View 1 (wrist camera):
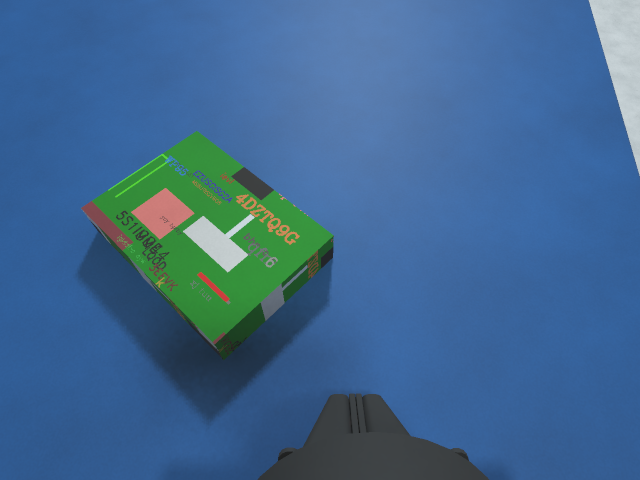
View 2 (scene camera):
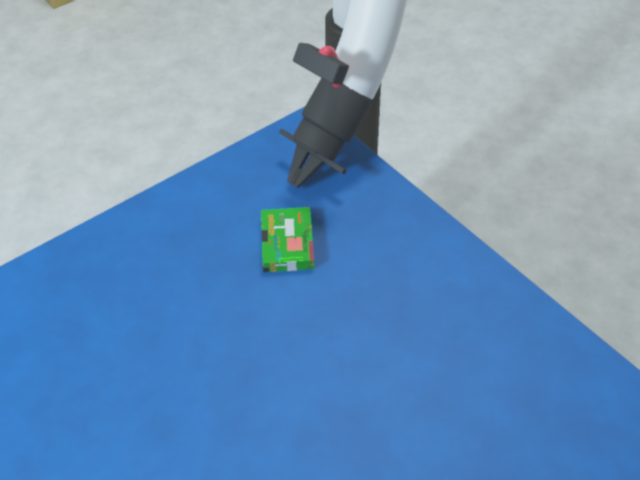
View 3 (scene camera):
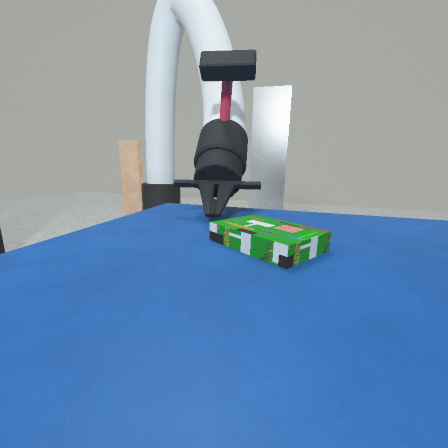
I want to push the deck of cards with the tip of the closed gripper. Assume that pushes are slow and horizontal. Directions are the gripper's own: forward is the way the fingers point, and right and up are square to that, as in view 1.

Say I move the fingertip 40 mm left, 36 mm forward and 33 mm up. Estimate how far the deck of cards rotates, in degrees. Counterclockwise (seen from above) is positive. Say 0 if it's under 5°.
0
